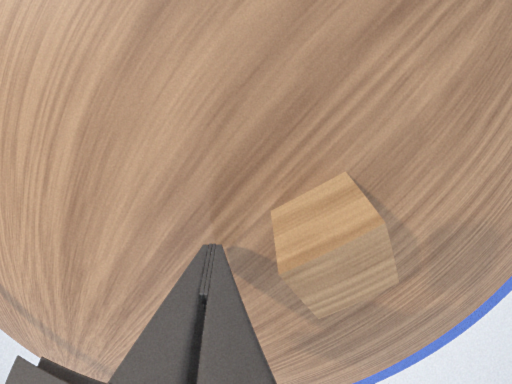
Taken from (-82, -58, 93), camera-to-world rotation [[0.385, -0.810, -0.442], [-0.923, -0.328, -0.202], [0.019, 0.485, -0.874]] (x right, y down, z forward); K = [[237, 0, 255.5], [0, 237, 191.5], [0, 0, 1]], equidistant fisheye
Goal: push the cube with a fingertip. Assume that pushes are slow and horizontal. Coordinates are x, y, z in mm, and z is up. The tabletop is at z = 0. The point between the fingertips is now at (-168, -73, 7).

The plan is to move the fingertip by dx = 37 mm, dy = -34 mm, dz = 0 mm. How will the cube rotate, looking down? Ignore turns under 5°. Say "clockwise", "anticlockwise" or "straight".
clockwise

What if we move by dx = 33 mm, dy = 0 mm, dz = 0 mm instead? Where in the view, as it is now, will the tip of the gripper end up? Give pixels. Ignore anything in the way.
(236, 205)

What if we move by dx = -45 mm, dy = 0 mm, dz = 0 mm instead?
(195, 300)
